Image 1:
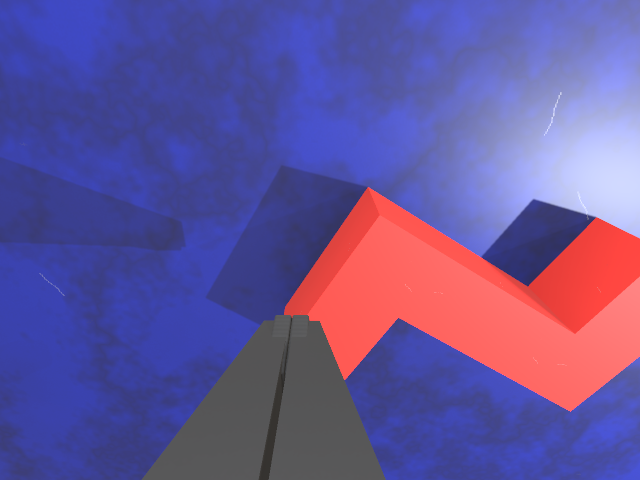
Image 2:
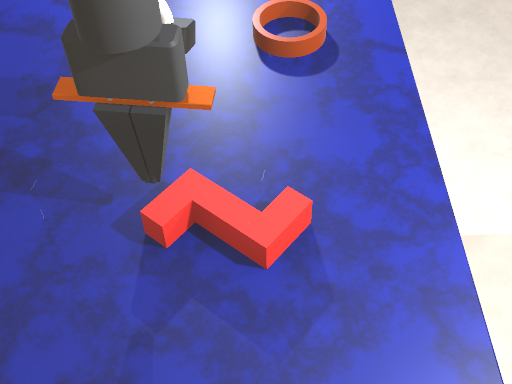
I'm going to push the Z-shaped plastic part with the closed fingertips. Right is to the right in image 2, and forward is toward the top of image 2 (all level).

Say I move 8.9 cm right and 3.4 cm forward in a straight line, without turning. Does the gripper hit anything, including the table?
No.
